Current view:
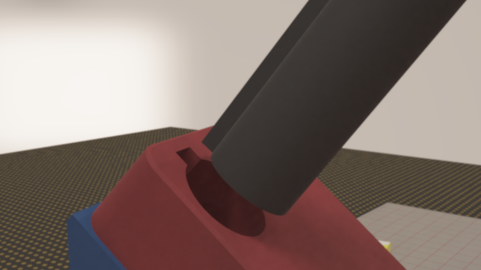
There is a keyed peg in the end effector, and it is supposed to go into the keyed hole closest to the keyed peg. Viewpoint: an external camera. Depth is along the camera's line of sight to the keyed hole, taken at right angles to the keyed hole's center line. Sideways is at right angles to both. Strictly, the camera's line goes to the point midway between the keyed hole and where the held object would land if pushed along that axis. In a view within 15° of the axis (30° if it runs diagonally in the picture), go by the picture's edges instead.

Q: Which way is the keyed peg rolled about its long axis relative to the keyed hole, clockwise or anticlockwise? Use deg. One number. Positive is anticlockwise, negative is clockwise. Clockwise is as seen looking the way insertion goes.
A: -8.0
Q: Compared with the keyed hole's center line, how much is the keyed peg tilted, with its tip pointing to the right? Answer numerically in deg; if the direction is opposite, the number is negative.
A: 4.8
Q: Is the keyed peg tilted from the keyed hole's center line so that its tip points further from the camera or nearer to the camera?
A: Nearer
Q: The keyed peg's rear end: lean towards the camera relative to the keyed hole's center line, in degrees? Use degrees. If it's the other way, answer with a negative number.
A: -7.3
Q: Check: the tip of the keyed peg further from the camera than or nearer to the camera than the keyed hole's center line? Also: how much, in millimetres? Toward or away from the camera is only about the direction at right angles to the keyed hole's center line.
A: Further, 3.4 mm
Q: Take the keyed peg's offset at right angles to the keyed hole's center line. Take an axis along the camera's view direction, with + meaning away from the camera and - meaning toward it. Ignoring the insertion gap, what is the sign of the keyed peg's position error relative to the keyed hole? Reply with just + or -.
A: +
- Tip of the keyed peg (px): (249, 182)
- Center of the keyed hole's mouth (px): (226, 196)
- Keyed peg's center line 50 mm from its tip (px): (324, 89)
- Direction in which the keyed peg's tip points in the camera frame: [-0.59, 0.76, 0.28]
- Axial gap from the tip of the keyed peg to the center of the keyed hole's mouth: 10.3 mm
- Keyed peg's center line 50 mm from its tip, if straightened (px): (331, 98)
